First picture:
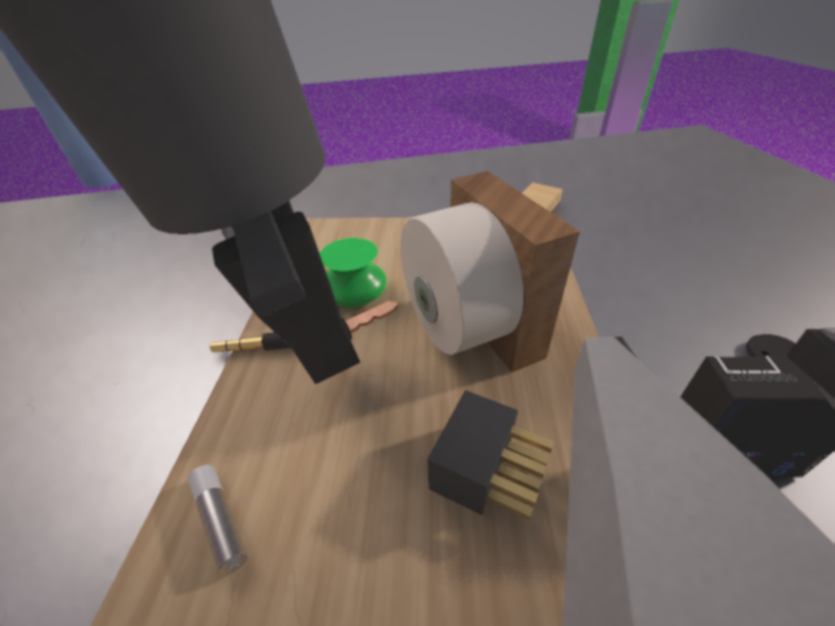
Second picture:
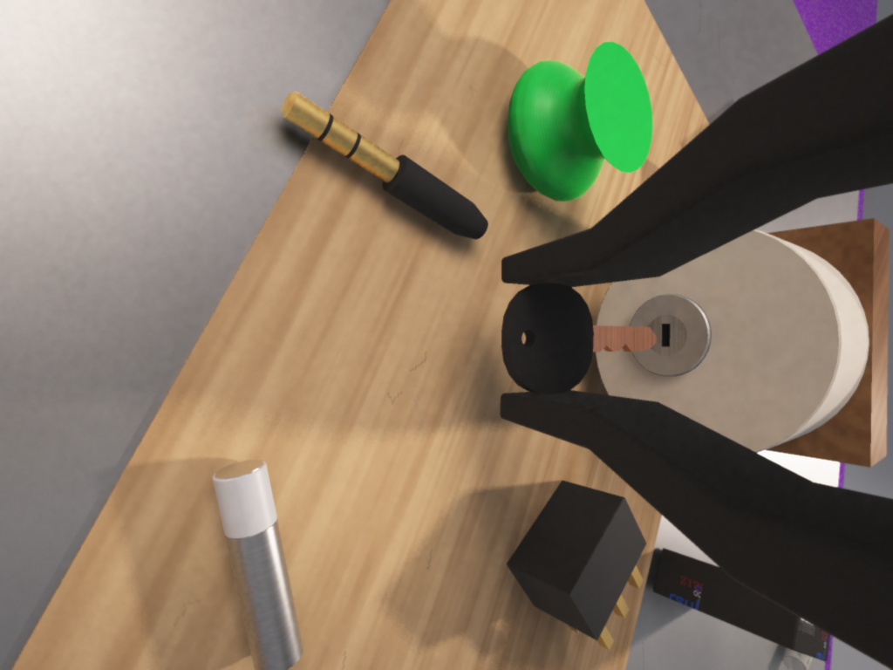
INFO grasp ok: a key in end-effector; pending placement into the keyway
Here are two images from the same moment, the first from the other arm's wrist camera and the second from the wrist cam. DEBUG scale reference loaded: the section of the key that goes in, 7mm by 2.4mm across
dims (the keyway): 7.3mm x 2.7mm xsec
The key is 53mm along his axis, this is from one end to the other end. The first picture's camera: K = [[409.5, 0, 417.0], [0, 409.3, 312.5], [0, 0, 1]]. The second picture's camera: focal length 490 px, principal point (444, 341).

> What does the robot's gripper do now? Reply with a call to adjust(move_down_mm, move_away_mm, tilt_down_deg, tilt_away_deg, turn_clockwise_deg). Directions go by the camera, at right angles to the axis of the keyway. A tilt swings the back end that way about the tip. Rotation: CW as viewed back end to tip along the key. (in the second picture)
adjust(-1.3, 3.8, 0, -9, 0)
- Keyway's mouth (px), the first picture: (424, 299)
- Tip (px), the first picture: (396, 304)
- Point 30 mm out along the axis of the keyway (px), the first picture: (369, 317)
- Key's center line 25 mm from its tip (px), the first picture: (350, 326)
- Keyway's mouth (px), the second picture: (665, 335)
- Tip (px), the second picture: (652, 339)
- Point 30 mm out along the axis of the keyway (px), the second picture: (613, 334)
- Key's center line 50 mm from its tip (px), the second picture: (516, 338)
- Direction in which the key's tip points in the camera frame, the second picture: [0.87, 0.00, 0.50]
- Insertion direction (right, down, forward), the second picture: [0.77, 0.00, 0.64]
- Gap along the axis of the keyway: 15.6 mm
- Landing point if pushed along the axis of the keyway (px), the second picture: (677, 339)
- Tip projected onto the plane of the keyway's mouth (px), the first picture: (424, 295)
